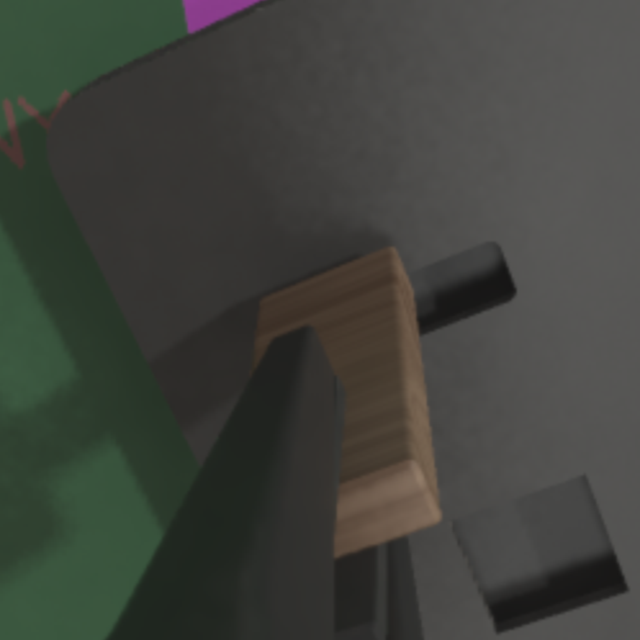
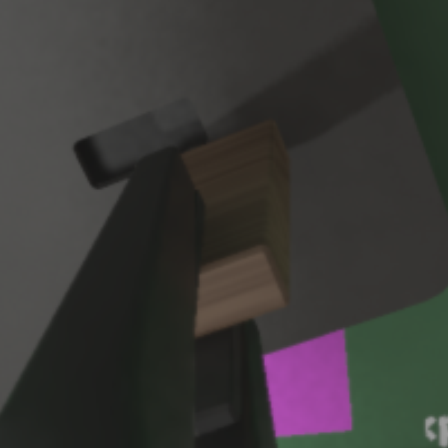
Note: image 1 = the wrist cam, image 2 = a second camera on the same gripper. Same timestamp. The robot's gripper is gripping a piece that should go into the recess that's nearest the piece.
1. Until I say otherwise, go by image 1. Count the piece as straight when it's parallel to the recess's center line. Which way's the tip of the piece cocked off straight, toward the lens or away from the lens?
Toward
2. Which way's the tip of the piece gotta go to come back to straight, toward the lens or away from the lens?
Away
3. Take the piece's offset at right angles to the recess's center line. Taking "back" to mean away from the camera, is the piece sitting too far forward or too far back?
too far forward
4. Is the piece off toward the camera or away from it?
toward
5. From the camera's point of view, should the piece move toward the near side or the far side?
Toward the far side.
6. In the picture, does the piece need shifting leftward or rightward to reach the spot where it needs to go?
It needs shifting rightward.
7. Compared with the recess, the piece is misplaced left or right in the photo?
Left
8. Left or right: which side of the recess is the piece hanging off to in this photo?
left
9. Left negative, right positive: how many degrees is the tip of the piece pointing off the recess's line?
-2°
